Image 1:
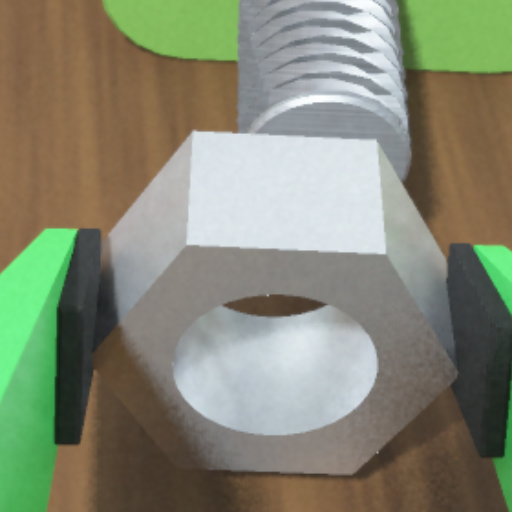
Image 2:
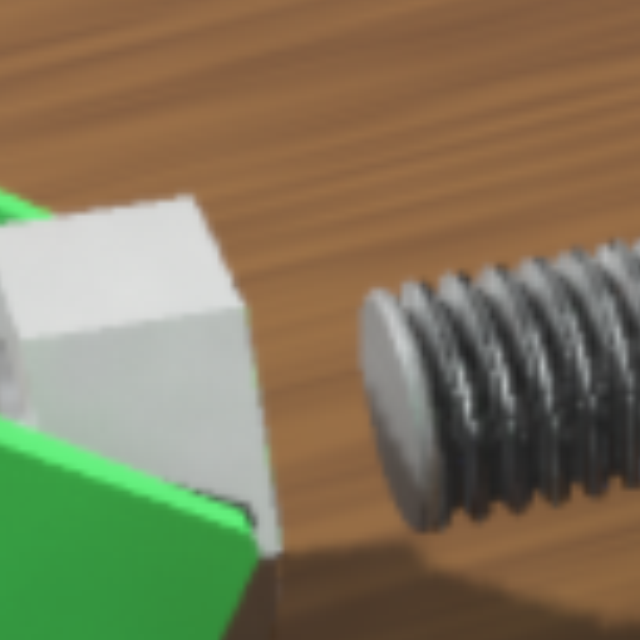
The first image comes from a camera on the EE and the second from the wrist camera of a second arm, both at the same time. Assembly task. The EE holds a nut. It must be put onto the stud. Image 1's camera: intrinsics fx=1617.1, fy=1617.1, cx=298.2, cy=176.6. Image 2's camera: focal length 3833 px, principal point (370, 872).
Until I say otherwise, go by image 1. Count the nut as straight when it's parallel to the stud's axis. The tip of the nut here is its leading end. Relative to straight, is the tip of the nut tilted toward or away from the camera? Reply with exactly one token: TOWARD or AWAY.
AWAY
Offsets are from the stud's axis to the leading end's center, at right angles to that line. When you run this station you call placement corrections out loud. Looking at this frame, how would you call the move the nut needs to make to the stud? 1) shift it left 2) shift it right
2
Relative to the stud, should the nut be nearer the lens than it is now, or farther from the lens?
Nearer
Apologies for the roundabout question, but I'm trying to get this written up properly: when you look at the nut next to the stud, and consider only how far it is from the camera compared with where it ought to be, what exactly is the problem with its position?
It's too far from the camera
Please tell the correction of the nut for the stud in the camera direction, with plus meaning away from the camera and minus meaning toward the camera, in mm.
-1.7 mm
